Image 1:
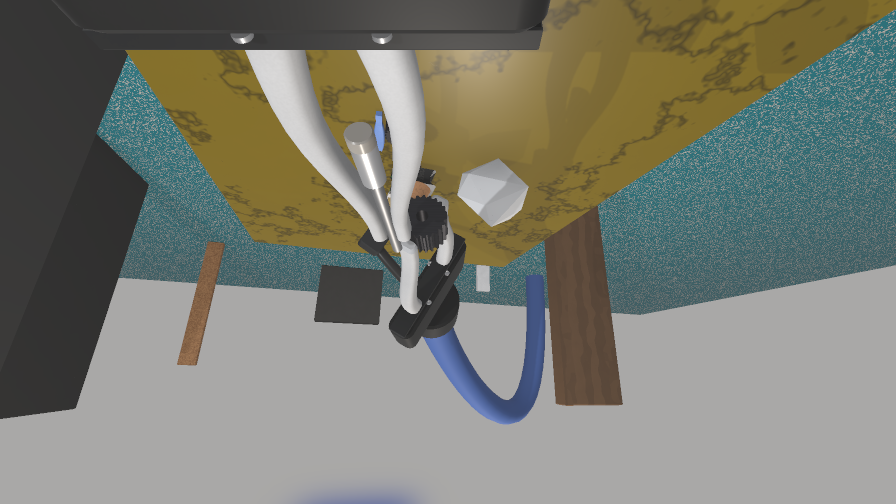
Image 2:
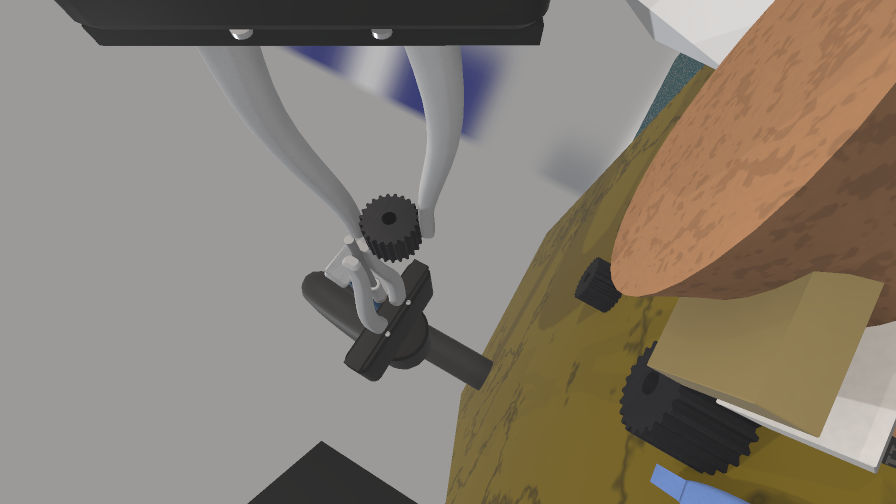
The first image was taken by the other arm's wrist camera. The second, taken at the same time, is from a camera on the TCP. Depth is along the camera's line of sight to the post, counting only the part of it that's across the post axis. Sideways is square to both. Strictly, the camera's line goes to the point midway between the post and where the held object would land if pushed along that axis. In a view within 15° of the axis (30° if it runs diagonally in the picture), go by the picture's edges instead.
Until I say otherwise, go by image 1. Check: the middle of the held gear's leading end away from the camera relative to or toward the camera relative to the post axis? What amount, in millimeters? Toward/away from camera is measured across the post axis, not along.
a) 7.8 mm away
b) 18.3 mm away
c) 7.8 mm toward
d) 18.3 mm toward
b
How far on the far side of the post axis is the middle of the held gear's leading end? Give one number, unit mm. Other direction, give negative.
18.3
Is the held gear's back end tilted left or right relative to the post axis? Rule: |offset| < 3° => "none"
none
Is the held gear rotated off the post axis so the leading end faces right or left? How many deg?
0.0°
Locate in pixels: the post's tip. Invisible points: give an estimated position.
(397, 248)
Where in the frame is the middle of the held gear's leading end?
(422, 215)
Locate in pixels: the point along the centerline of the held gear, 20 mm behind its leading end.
(424, 231)
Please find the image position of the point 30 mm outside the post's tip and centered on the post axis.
(404, 267)
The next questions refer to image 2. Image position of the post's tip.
(349, 239)
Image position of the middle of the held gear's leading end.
(395, 237)
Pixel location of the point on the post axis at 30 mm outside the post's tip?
(333, 210)
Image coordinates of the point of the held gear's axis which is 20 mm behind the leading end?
(389, 219)
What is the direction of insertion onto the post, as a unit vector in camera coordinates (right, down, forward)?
[0.00, 0.45, 0.89]
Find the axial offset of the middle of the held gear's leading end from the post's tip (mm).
0.2 mm
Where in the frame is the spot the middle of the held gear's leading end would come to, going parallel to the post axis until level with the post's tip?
(395, 238)
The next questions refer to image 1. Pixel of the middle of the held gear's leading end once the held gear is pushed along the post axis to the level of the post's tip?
(422, 215)
